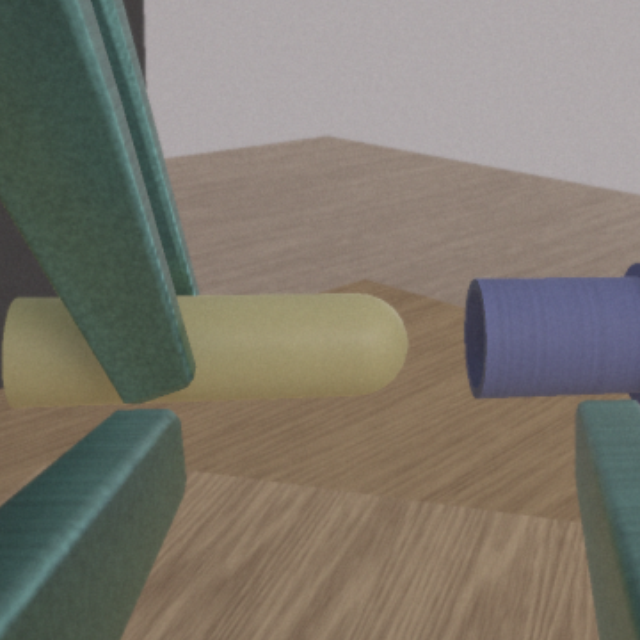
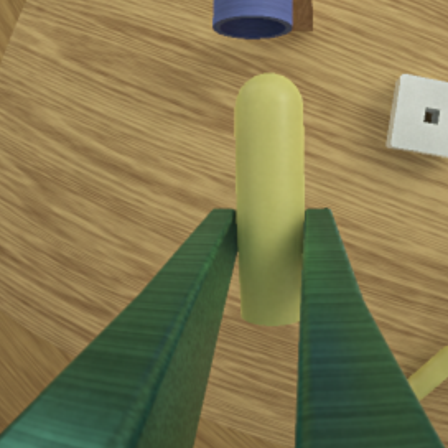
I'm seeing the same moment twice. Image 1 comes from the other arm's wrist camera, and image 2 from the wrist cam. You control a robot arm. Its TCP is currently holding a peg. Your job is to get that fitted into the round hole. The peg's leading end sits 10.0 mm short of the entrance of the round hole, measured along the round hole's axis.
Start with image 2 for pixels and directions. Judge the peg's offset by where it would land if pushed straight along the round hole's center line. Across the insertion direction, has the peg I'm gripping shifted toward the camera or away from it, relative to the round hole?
It has shifted toward the camera.
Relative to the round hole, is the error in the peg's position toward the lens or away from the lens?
Toward the lens
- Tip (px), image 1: (406, 343)
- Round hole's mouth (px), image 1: (474, 338)
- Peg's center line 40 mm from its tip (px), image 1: (86, 351)
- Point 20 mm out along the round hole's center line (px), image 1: (328, 342)
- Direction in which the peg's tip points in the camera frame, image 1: [0.98, 0.00, 0.22]
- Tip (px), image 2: (269, 74)
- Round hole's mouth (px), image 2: (252, 28)
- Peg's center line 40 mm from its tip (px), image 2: (272, 275)
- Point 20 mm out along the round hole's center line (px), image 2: (251, 125)
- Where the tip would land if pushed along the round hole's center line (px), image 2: (269, 26)
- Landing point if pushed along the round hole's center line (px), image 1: (480, 341)
